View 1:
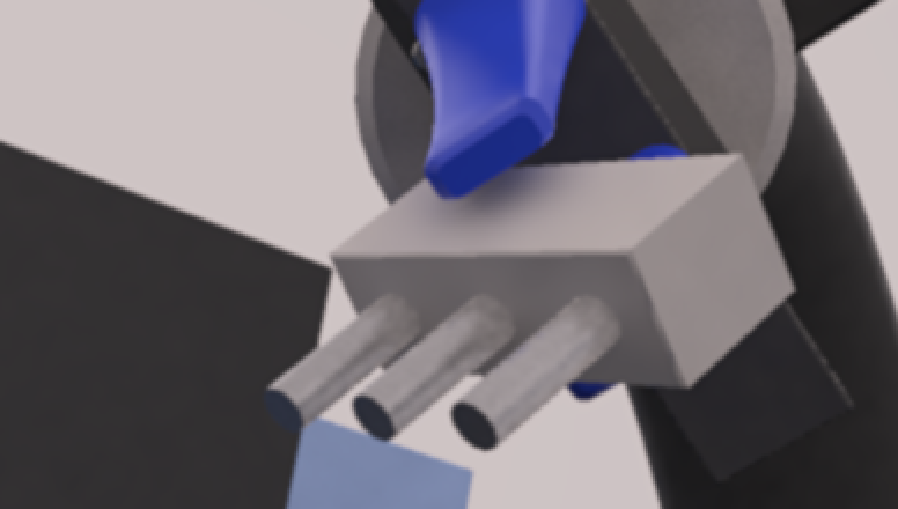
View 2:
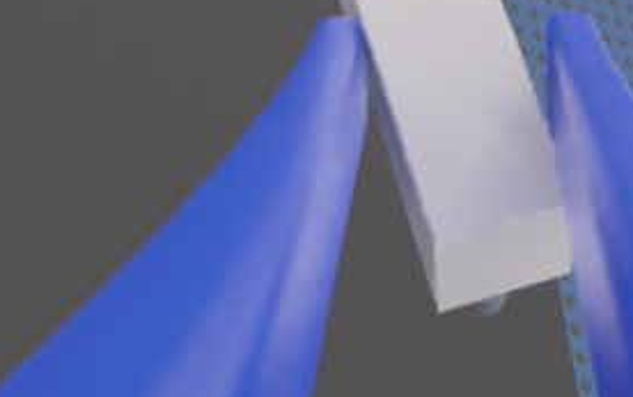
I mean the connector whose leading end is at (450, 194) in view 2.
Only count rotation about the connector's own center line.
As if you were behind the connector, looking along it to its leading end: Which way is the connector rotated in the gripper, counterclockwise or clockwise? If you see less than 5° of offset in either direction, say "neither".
counterclockwise

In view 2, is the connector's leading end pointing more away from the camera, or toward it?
away
